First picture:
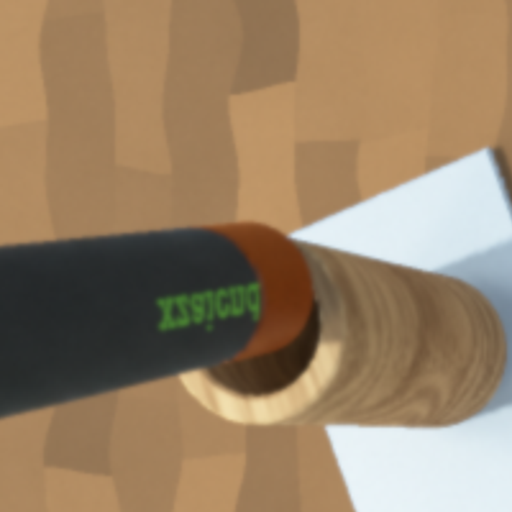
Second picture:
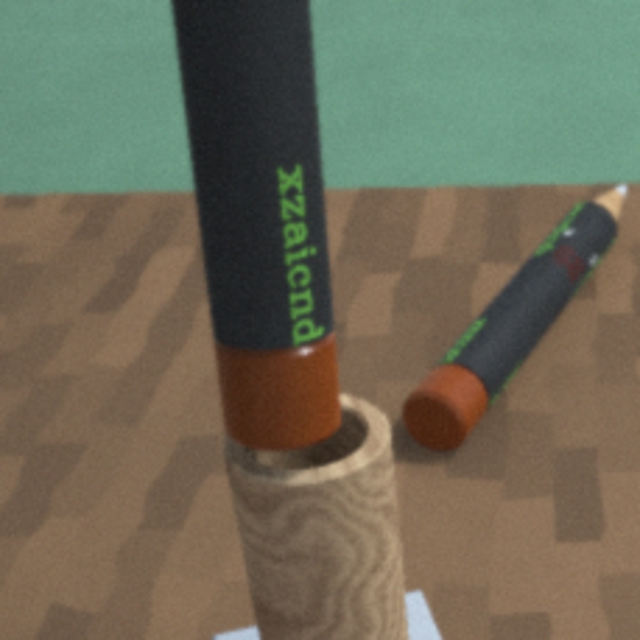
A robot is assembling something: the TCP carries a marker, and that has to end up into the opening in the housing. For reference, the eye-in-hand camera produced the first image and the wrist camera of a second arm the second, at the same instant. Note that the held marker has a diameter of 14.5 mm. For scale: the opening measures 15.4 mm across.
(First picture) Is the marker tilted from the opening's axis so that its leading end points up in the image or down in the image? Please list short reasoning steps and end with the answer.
Leading end at x=255, y=287
30 mm back along its center line: x=105, y=313
If it were straight, that would be at x=104, y=260
The difference has a component of 52.1 px down in the image
At about 10.61 px/mm, that's 52.1 / 10.61 = 4.9 mm
Its back end leans asin(4.9 / 30) = 9° that way, so its leading end points up in the image
Final answer: up
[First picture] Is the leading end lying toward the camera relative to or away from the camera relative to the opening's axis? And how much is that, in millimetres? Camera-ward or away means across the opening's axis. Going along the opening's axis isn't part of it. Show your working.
The first picture: leading end at x=255, y=287, opening at x=254, y=327
The second picture: leading end at x=284, y=430, opening at x=306, y=433
Let g be the gap along the axis, d the offset away from the first picture's camera, and s the offset downward in the first picture
s ≈ -4.4 mm
In the first picture it looks 0.5 mm out along the axis: 0.46 g + 0.89 d + 0.02 s = 0.5
In the second picture it looks 0.7 mm out along the axis: 0.85 g - 0.21 d + 0.48 s = 0.7
Solving: g = 3.1 mm, d = -0.9 mm
Final answer: toward, 0.9 mm
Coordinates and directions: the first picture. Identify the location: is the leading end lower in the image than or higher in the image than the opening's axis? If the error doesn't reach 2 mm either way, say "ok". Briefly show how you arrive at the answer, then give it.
Leading end at x=255, y=287, opening at x=254, y=327
Gap along the axis ≈ 3.1 mm
Pushed straight in, it lands at x=268, y=289
Its miss has a component of 39.3 px up in the image
Scale that way ≈ 8.95 px/mm
Offset = 39.3 / 8.95 = 4.4 mm
Final answer: higher
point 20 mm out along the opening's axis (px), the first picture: x=161, y=314
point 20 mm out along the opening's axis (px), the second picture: x=286, y=291
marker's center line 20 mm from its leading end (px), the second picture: x=268, y=272
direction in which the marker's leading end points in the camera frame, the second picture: [0.03, 0.88, 0.47]
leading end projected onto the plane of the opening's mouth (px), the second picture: x=287, y=451
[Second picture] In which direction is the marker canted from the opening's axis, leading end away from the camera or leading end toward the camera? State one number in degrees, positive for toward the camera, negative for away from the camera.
9
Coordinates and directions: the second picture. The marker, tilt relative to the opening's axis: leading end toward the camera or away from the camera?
toward
